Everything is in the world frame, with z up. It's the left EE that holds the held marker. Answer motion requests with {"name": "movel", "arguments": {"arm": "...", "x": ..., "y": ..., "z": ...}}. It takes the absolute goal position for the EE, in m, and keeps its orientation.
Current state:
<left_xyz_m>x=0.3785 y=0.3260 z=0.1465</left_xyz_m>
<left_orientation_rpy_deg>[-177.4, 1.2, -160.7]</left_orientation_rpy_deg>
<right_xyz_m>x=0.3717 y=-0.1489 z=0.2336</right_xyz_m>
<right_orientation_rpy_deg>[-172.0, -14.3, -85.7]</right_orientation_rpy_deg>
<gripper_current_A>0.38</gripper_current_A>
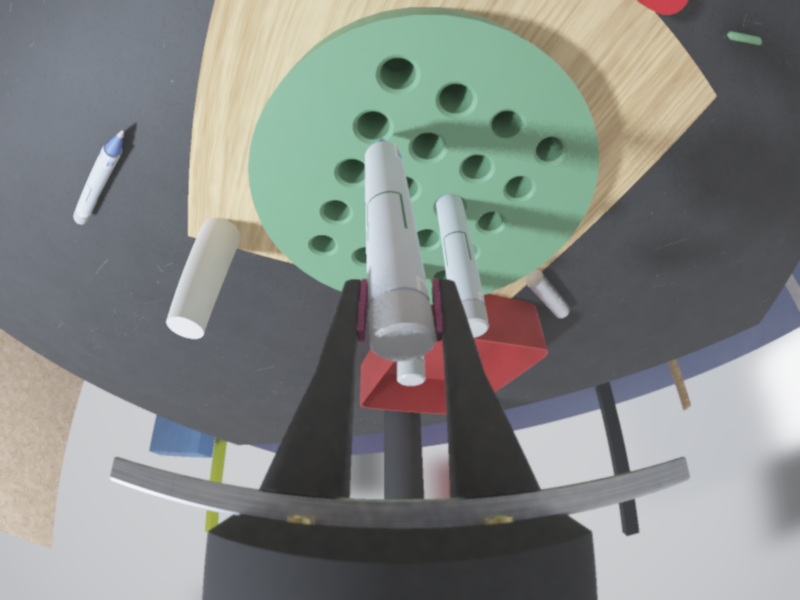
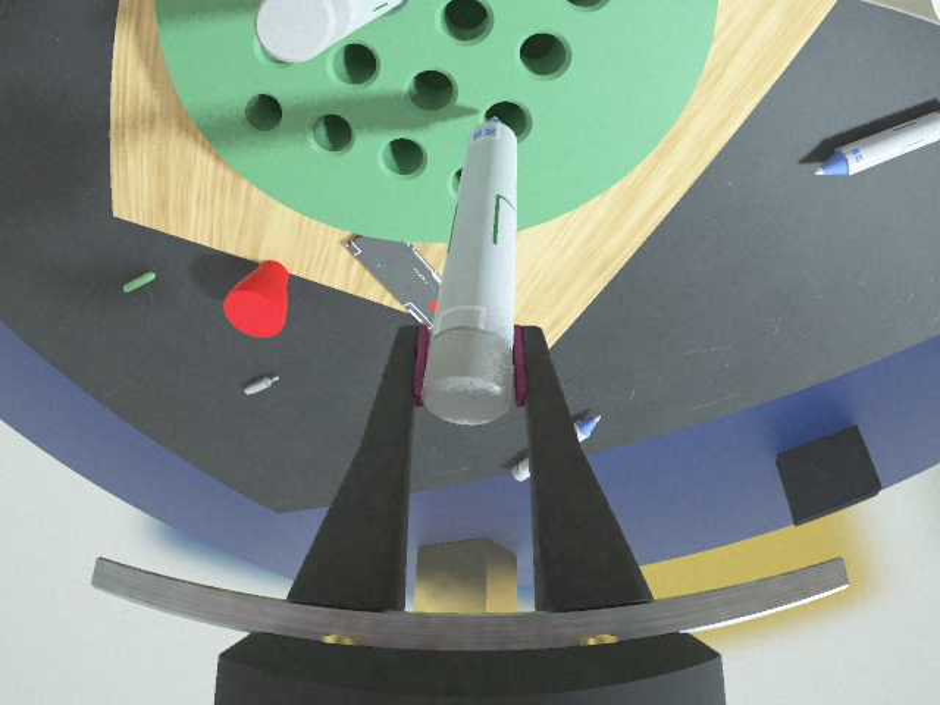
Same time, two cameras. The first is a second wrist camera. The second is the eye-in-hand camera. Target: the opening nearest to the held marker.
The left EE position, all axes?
x=0.3785 y=0.3260 z=0.1465
